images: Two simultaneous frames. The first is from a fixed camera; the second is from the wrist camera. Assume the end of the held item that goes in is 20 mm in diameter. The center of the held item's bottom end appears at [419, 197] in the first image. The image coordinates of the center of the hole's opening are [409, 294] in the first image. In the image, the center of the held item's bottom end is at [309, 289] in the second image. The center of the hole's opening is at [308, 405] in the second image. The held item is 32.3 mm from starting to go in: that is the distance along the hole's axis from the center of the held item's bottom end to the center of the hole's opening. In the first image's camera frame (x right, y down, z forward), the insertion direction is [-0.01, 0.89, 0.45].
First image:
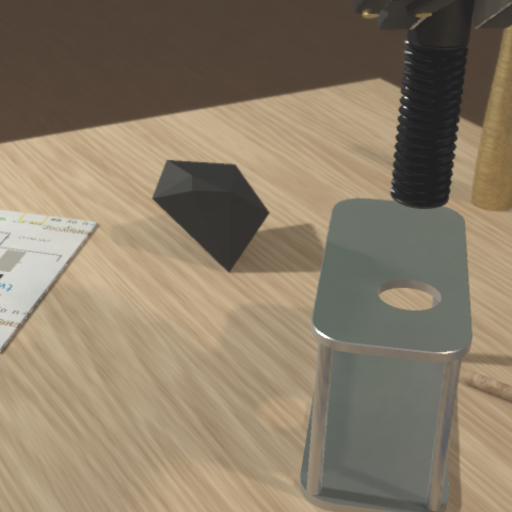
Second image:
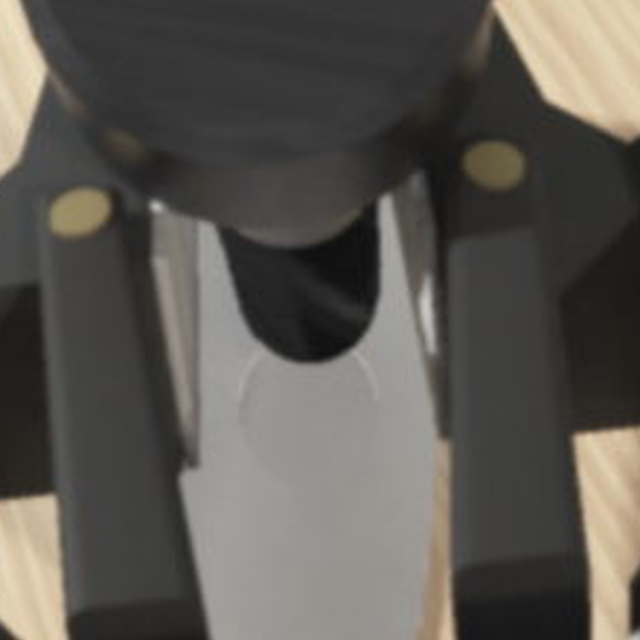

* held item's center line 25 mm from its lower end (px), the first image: [427, 127]
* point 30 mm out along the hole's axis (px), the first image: [418, 214]
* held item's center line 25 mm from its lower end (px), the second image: [301, 234]
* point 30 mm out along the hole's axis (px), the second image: [299, 360]
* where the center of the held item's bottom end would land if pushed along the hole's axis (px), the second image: [317, 344]
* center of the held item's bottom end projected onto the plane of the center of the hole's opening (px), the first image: [409, 282]
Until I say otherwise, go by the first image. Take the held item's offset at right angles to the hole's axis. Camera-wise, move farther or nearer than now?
Nearer
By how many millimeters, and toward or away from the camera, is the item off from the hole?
8.6 mm away from the camera.
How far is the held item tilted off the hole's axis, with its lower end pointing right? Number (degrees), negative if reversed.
0
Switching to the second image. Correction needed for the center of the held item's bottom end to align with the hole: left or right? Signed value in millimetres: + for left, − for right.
1.7
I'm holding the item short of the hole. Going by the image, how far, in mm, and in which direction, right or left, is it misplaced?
1.7 mm, right
